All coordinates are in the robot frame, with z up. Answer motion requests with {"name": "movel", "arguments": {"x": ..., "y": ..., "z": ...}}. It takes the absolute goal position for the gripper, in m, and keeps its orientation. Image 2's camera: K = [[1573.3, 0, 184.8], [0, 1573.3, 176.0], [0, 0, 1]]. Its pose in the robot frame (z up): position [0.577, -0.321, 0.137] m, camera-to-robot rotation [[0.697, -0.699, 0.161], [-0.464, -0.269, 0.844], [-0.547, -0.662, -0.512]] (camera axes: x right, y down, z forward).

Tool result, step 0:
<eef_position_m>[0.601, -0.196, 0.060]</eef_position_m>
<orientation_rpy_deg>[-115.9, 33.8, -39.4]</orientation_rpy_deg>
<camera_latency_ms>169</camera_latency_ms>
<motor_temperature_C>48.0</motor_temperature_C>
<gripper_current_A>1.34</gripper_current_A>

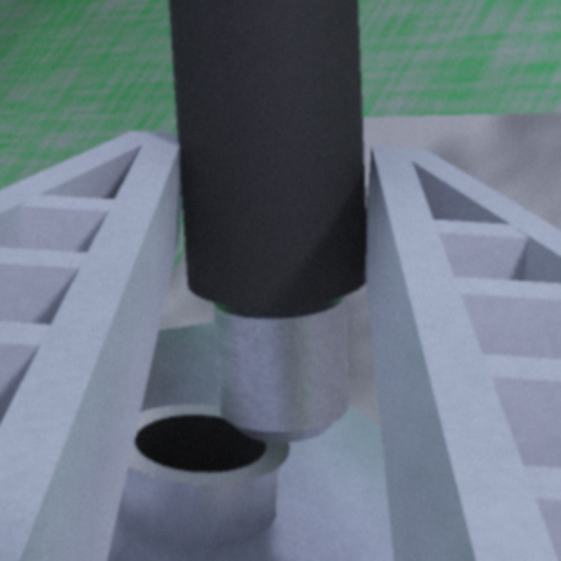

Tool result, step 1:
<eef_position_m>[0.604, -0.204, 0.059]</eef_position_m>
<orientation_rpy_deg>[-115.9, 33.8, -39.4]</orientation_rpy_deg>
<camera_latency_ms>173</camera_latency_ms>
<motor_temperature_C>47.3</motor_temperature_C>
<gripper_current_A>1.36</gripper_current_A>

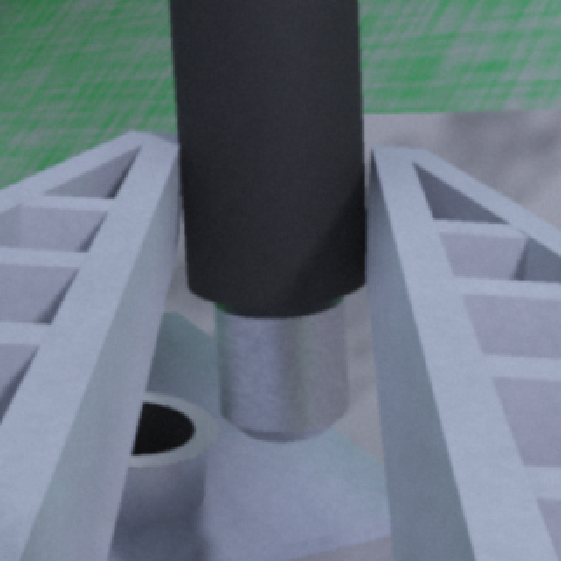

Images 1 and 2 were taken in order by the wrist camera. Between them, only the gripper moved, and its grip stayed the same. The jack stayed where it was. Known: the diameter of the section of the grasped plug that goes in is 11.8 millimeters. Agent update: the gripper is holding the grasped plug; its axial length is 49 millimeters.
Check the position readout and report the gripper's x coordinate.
0.604
